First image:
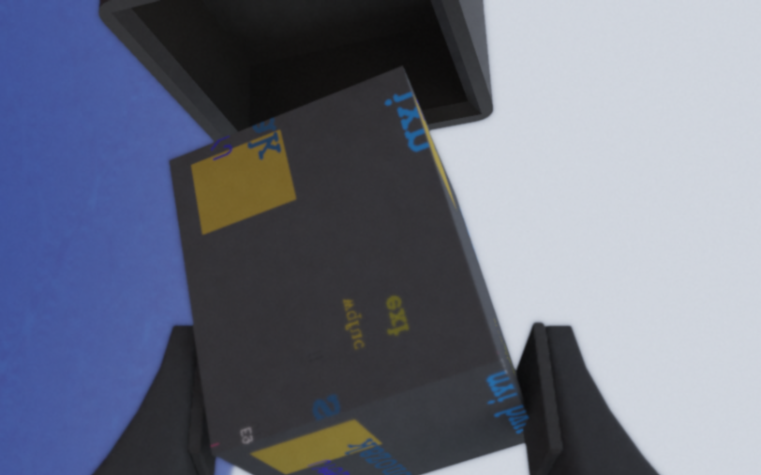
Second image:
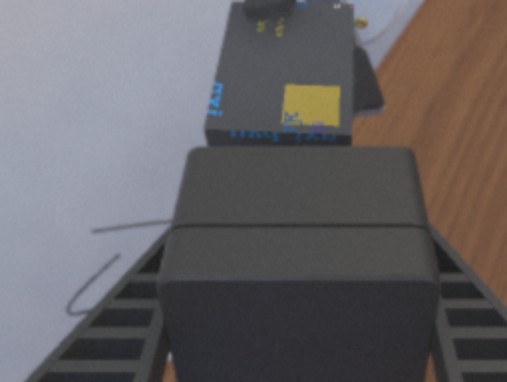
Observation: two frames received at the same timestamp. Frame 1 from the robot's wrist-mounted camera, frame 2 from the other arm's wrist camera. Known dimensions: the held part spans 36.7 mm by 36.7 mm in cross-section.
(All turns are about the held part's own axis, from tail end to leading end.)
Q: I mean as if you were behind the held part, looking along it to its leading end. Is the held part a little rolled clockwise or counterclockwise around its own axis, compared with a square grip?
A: Counterclockwise
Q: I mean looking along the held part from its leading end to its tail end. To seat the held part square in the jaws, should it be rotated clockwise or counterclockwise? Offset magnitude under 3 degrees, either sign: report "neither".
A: Counterclockwise
